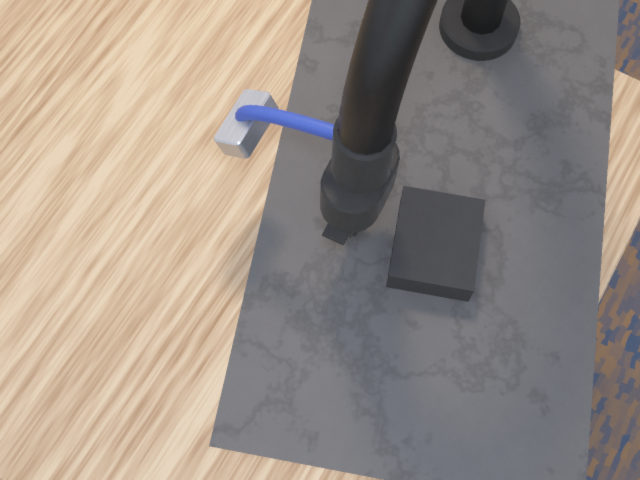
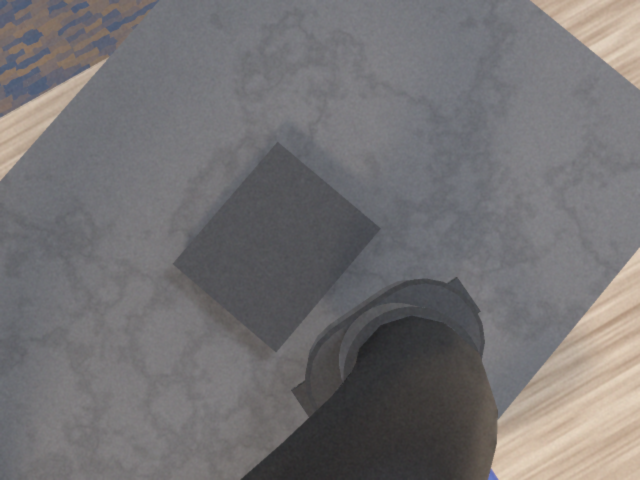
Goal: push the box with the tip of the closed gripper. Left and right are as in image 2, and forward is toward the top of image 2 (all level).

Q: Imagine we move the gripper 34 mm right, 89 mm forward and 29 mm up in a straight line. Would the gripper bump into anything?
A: No.
